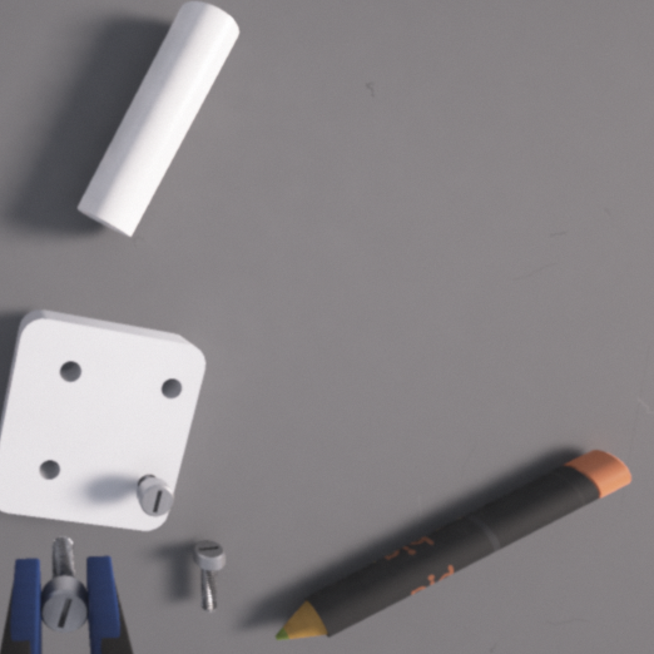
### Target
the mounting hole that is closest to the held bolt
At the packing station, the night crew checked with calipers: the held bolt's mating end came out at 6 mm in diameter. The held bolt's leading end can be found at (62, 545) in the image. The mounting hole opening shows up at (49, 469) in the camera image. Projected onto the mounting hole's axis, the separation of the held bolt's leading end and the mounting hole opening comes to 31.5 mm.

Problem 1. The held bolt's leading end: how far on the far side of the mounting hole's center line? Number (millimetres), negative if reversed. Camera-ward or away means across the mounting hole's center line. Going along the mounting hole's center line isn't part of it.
6.3

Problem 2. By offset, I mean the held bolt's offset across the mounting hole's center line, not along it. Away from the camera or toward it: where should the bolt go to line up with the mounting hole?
Toward it

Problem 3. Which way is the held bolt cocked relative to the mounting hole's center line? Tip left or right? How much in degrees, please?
5° right

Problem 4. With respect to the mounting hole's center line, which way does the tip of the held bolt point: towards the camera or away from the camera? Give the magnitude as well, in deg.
1° away
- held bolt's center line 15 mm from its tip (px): (63, 583)
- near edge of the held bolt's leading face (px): (61, 536)
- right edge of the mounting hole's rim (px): (60, 467)
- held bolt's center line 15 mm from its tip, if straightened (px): (69, 583)
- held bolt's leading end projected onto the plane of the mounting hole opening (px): (52, 487)
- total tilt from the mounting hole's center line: 5°
